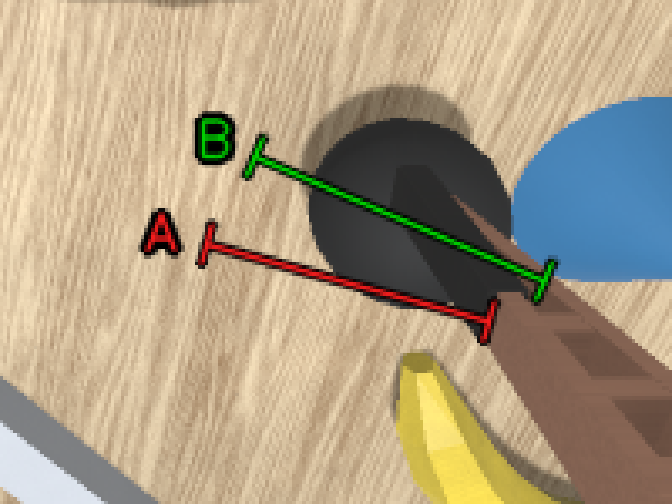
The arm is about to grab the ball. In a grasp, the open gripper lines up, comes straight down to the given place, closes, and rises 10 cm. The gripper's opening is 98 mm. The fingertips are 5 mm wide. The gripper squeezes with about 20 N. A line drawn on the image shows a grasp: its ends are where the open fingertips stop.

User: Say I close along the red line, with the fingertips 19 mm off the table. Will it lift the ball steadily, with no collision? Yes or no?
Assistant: No
